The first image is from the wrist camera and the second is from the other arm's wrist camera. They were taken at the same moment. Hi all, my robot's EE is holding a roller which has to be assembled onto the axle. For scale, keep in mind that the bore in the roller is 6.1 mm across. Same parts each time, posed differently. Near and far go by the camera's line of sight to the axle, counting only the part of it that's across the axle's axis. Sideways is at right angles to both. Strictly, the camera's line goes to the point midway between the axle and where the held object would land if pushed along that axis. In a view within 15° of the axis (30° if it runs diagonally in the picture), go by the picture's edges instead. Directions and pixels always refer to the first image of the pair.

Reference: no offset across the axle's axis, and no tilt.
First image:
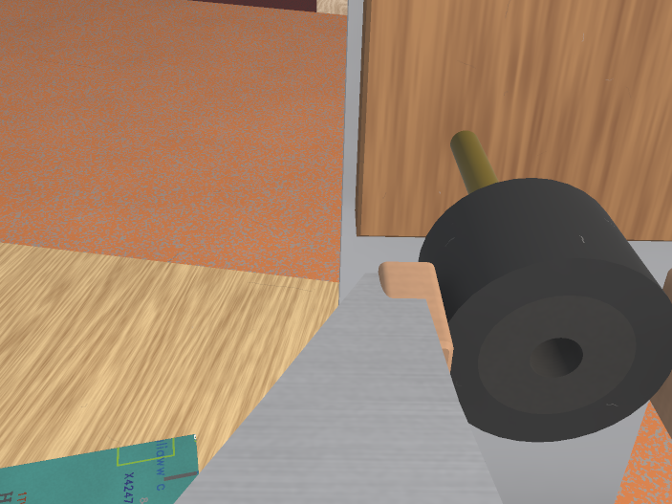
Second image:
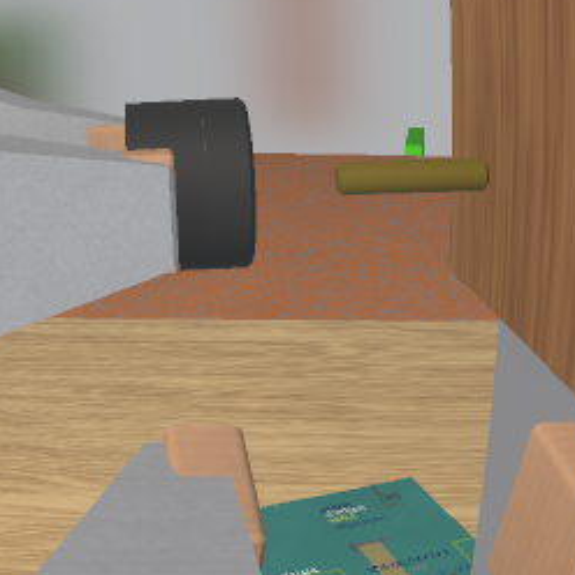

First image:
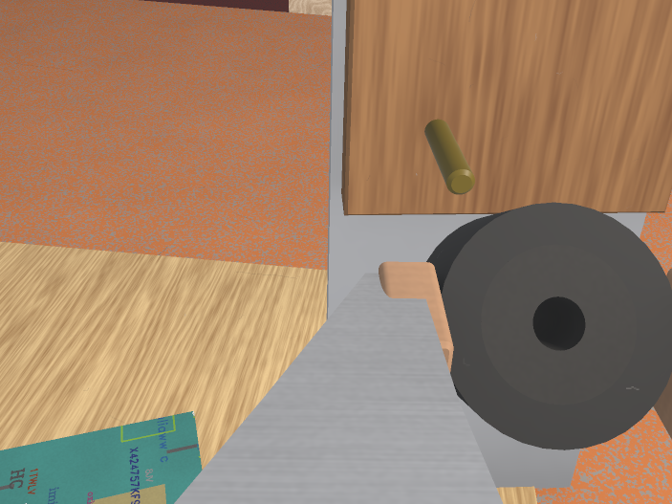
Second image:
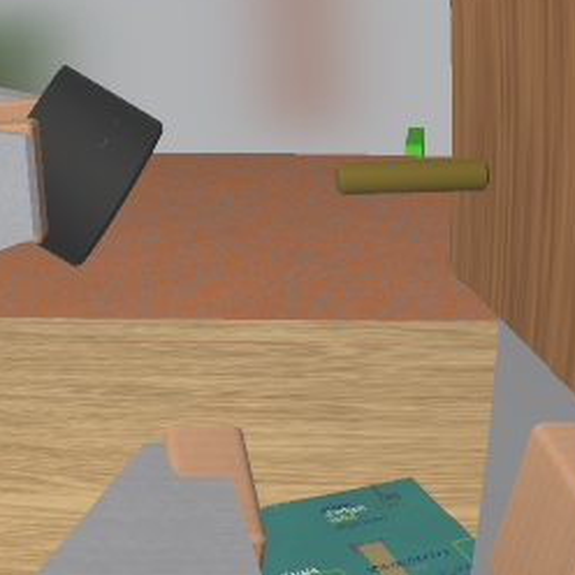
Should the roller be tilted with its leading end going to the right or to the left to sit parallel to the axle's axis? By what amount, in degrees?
14° right

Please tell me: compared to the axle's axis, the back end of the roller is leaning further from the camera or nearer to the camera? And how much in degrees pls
32° nearer
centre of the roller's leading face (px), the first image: (509, 310)

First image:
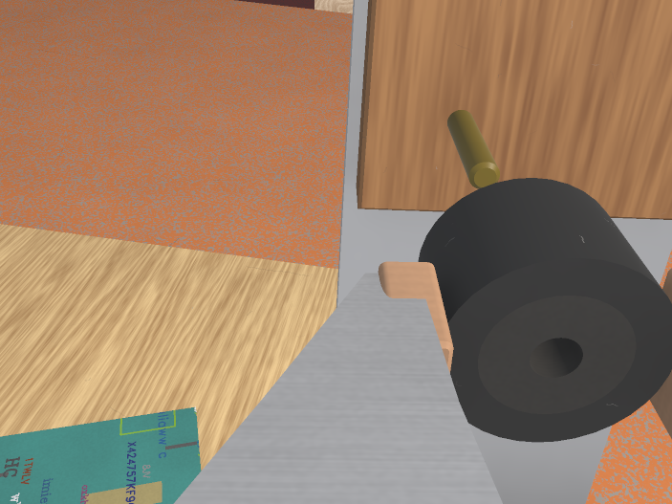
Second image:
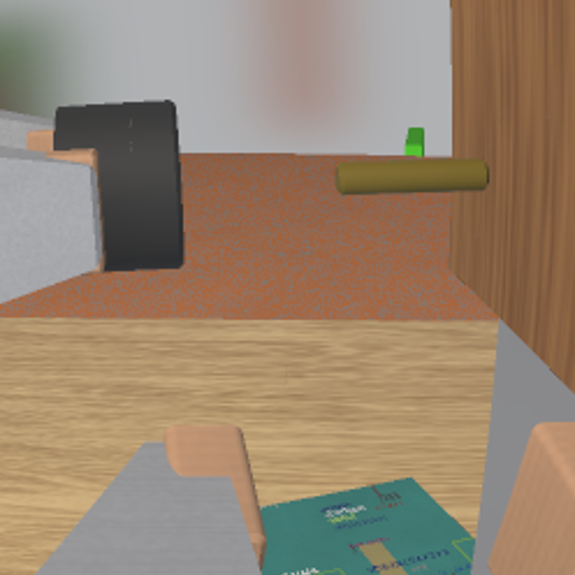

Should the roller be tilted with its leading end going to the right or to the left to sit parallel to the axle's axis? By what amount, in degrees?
0°

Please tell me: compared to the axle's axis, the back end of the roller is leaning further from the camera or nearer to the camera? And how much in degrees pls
0°
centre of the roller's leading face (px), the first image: (515, 262)
